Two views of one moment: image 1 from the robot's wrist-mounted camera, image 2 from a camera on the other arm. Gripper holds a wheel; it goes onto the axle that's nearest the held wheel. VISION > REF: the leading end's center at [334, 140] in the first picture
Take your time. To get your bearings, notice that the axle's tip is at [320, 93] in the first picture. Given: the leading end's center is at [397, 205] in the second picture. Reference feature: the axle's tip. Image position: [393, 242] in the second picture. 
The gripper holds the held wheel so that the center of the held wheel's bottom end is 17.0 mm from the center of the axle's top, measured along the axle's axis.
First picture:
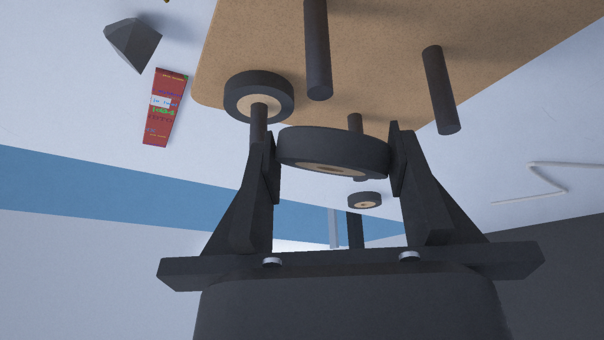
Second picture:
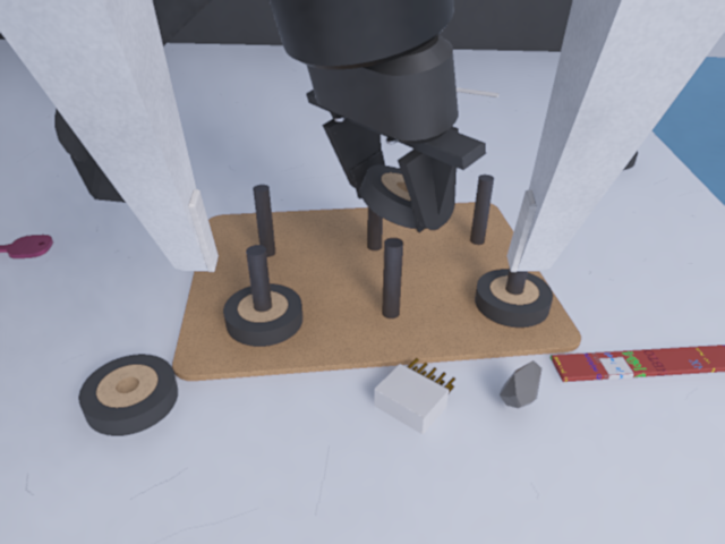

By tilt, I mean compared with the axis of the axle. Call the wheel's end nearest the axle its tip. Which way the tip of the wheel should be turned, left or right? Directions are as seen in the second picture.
It should be turned to the right.

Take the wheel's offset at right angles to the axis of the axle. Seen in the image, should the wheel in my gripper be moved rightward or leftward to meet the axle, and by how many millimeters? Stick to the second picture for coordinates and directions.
Leftward, 1.1 mm

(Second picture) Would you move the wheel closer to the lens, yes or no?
Yes

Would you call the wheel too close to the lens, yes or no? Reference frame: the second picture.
No
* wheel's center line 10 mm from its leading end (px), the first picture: [330, 167]
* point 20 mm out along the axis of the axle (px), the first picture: [323, 141]
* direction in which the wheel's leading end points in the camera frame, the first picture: [0.17, -0.98, 0.09]
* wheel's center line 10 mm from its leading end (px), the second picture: [405, 188]
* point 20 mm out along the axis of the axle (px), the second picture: [395, 206]
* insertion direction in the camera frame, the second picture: [0.00, 0.82, 0.57]
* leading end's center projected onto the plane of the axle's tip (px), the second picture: [396, 235]
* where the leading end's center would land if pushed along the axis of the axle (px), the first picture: [331, 100]
